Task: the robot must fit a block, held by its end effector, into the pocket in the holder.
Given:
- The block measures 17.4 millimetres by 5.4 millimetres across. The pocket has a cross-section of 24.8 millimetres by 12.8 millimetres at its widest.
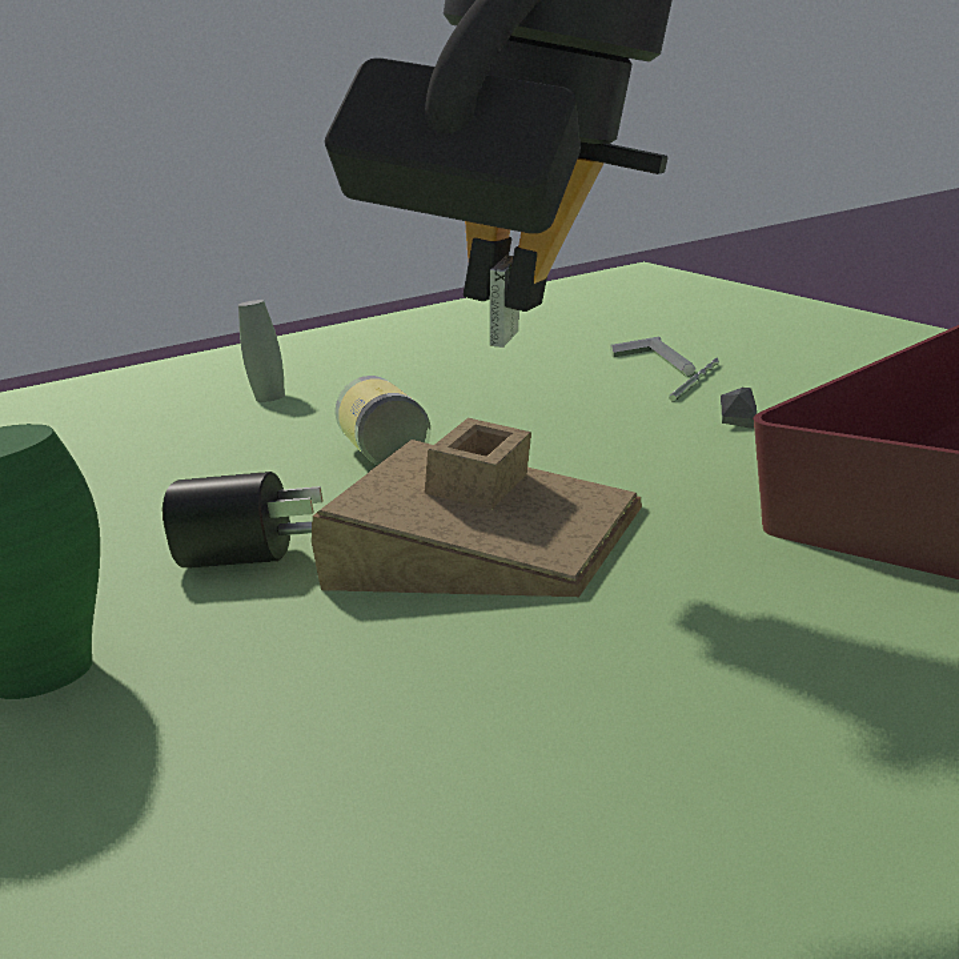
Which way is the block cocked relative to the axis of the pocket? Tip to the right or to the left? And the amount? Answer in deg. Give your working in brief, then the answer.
Tip at [504, 339]
20 mm back along its center line: [505, 286]
If it were straight, that would be at [509, 285]
The difference has a component of 4.8 px to the left
At about 2.8 px/mm, that's 4.8 / 2.8 = 1.7 mm
Its rear end leans asin(1.7 / 20) = 5° that way, so its tip points to the right
So: 5 degrees right
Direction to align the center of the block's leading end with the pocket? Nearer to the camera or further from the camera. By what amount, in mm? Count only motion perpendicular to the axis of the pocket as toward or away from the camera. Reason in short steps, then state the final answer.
Tip at [504, 339], pocket at [481, 439]
Gap along the axis ≈ 41.4 mm
Pushed straight in, it lands at [493, 444]
Its miss has a component of 3.0 px nearer to the camera
Scale that way ≈ 0.98 px/mm
Offset = 3.0 / 0.98 = 3.1 mm
So: 3.1 mm further
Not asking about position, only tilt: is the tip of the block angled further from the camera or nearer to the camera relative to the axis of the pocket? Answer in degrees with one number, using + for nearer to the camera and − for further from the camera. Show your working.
If it were straight, the block would be seen about 73° from end-on
It's seen about 69° from end-on
Its rear end leans 73 - 69 = 4° nearer to the camera, so its tip points further from the camera
So: -4
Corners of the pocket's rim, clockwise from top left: [453, 446], [477, 426], [508, 433], [485, 454]
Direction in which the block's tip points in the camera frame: [0.00, 0.89, 0.46]
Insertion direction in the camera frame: [-0.09, 0.92, 0.39]
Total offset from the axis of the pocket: 5.7 mm
